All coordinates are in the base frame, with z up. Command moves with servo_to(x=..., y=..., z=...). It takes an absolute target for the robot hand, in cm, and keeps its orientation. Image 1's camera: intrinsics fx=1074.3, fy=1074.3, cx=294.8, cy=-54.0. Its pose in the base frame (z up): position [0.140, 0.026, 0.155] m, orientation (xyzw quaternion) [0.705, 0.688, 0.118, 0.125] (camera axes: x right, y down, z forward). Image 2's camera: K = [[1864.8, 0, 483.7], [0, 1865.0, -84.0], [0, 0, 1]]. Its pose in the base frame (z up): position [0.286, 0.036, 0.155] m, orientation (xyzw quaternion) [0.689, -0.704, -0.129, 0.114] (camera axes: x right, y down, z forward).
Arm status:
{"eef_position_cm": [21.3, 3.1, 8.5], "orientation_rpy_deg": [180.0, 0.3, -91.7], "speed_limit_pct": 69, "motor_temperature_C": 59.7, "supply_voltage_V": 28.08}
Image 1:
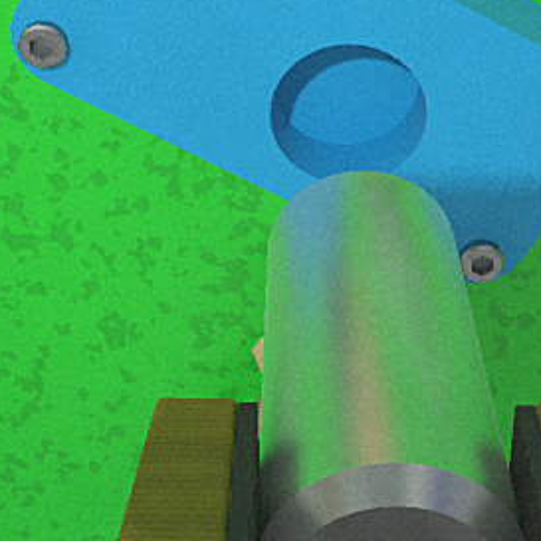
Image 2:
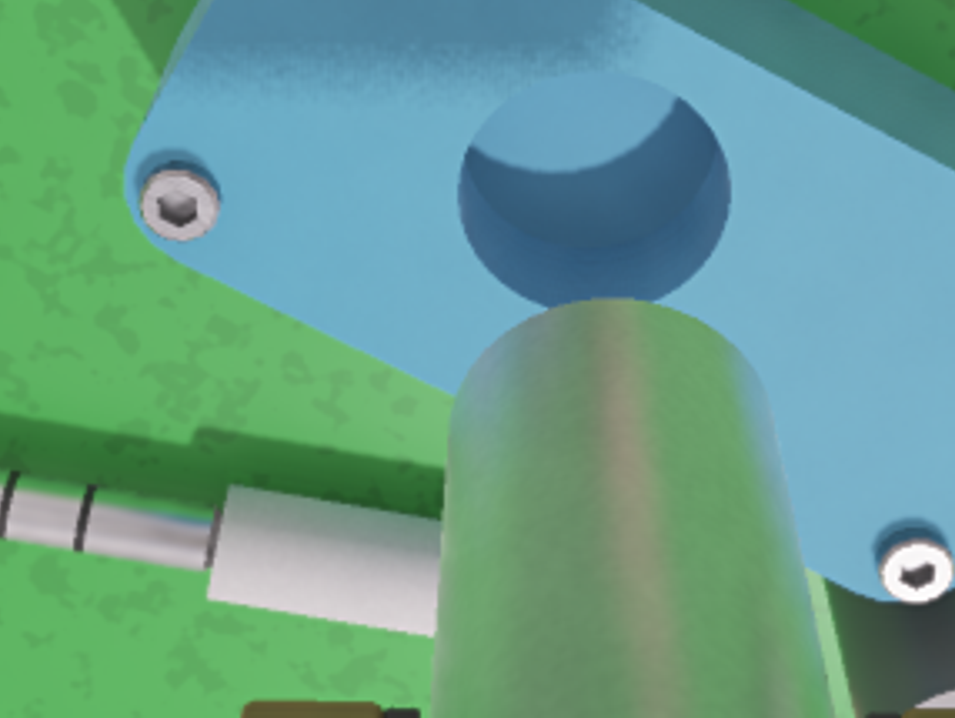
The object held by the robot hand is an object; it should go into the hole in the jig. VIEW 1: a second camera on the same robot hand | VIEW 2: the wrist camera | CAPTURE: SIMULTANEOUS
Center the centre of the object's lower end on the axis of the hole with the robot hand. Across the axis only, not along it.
servo_to(x=21.3, y=3.1, z=8.5)
